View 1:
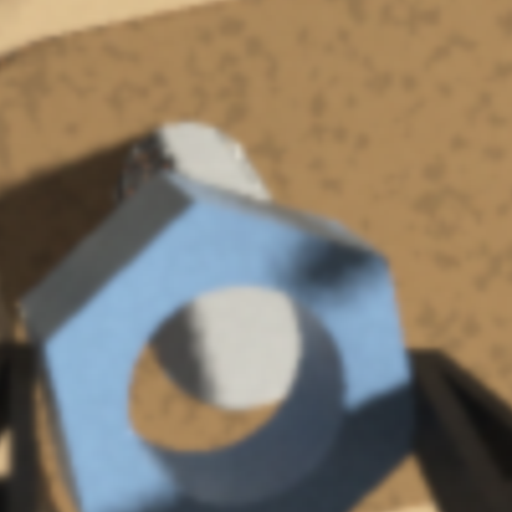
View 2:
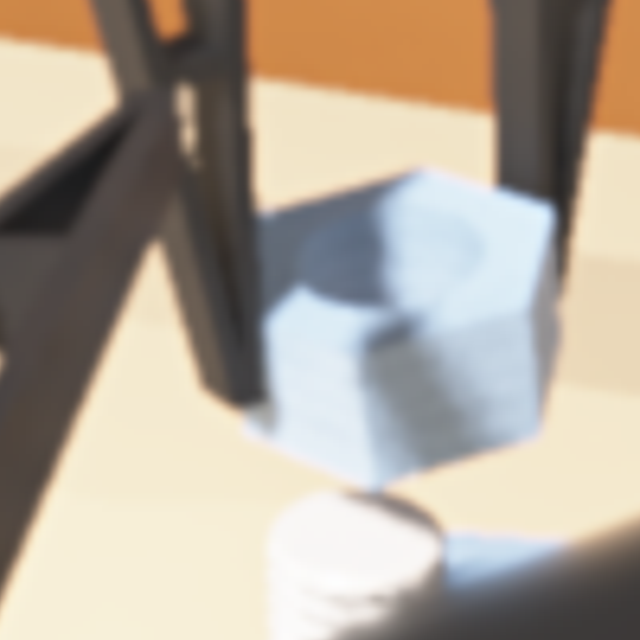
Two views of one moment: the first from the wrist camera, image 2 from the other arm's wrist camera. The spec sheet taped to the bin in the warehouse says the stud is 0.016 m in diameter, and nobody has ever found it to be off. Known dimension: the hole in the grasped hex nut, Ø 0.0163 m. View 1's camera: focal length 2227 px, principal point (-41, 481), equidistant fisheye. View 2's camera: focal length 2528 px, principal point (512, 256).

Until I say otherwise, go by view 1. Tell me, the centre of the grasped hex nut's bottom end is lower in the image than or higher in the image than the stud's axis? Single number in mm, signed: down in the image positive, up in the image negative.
-1.1
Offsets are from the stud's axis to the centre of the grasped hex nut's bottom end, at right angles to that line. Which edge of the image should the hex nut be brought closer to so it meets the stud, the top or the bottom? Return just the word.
bottom
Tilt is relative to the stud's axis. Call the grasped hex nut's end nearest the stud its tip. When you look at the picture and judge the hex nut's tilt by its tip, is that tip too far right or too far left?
The tip is too far left.
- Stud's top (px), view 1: (238, 323)
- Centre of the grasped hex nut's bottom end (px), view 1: (198, 350)
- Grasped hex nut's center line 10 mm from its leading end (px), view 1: (227, 384)
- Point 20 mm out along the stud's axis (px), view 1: (263, 386)
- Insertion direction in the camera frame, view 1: [0.03, -0.30, 0.95]
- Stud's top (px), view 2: (358, 532)
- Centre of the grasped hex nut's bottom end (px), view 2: (407, 388)
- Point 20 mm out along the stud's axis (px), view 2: (356, 334)
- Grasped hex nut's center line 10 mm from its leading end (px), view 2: (394, 292)
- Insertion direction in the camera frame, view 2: [-0.02, 0.89, 0.45]
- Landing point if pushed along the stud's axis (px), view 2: (406, 521)
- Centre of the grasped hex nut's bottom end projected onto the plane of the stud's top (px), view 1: (185, 310)
